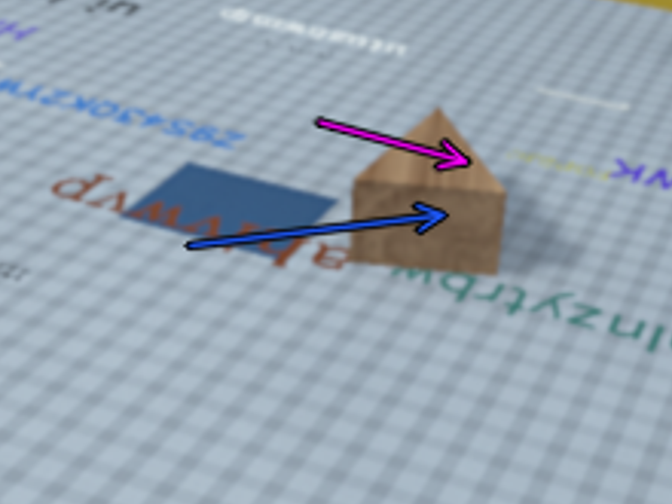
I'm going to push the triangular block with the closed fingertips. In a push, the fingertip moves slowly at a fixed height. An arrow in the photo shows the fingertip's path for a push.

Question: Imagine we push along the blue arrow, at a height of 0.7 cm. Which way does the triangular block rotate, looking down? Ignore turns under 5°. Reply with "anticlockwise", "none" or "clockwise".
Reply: anticlockwise
